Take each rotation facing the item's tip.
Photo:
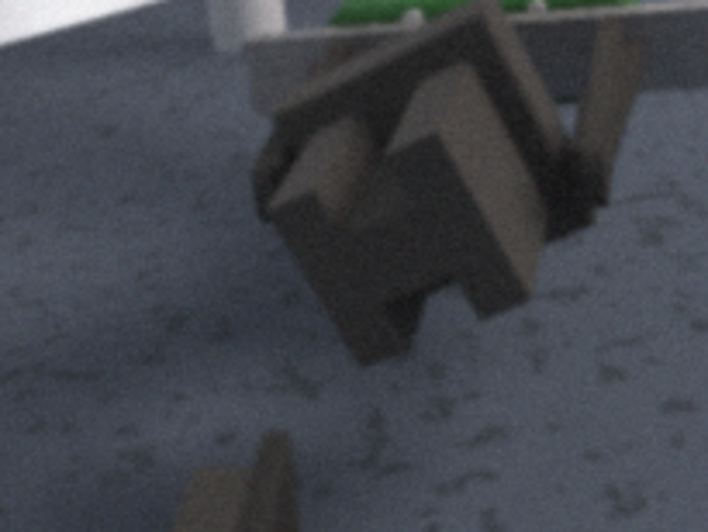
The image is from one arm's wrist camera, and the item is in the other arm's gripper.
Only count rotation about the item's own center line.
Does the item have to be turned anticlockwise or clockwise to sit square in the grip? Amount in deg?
Clockwise, 22.2°
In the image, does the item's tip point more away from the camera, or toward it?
Toward
